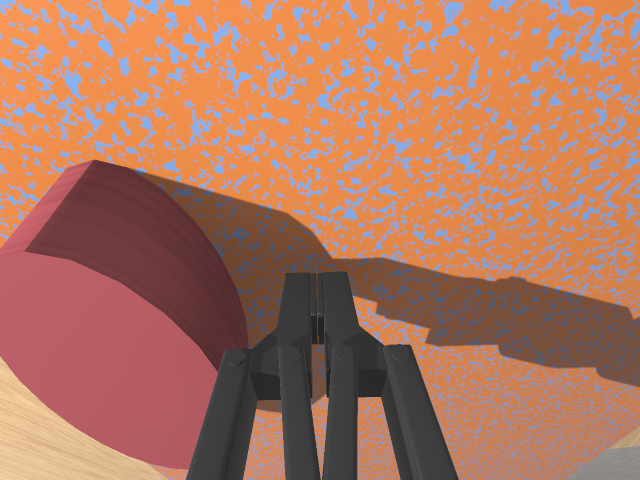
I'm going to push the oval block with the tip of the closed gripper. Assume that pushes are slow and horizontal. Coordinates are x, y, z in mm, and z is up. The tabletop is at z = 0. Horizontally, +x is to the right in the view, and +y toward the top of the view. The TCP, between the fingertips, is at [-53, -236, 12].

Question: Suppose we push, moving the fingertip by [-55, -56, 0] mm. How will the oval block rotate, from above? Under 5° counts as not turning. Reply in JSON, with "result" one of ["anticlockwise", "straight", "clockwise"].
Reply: {"result": "clockwise"}

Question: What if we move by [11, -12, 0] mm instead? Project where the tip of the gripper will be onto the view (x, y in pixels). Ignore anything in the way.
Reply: [346, 308]

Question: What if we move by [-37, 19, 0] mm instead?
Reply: [198, 252]
